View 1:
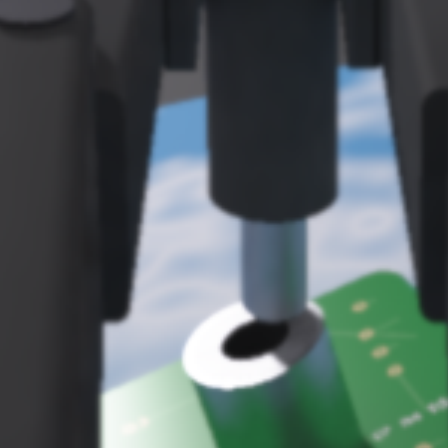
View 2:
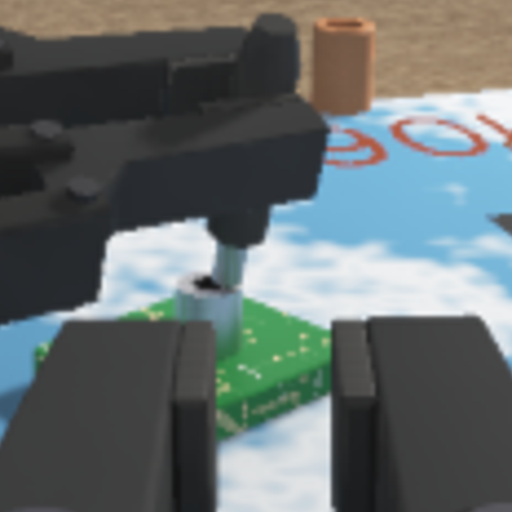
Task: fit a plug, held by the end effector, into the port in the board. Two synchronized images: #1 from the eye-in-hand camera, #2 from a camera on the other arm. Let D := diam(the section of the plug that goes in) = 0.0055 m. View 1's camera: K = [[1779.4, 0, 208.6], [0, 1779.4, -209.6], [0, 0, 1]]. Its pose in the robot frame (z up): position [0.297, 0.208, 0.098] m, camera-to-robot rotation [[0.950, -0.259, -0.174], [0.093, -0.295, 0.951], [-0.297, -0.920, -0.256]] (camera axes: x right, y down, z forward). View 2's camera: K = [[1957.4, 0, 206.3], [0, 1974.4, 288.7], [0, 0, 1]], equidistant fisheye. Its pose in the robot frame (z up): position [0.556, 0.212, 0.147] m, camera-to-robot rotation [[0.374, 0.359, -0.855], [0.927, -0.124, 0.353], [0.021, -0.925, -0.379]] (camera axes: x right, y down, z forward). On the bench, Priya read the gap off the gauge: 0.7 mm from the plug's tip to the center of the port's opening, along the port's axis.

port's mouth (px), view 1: (254, 339)
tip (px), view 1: (274, 311)
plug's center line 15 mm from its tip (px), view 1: (272, 145)
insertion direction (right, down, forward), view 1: [0.30, 0.92, 0.26]
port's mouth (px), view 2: (209, 283)
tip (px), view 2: (226, 281)
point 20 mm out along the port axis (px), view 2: (212, 174)
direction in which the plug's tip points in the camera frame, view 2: [-0.15, 0.79, 0.59]
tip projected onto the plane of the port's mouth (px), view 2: (225, 285)
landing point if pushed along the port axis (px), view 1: (277, 318)

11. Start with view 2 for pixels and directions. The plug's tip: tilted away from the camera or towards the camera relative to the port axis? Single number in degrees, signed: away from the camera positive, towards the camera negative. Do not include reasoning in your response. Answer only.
14

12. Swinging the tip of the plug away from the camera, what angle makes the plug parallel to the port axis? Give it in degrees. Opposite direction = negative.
-14

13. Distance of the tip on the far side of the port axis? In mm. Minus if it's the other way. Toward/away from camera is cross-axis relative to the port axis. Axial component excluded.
-0.7

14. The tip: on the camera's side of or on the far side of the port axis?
camera's side

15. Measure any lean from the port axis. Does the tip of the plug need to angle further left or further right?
Further right

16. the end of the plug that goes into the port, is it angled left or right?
left

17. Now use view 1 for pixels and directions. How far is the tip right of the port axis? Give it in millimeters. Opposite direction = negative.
2.3

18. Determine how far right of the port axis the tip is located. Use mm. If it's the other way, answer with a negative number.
2.3
